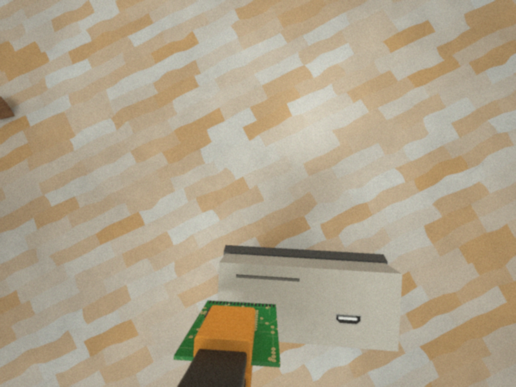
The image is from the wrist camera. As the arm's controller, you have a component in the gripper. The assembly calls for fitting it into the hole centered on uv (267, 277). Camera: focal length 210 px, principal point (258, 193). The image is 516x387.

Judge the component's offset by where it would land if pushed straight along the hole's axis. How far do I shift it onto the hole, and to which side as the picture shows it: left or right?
13.4 mm to the right
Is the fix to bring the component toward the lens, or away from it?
Toward the lens, 11.7 mm.
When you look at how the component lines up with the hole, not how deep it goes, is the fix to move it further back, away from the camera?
No
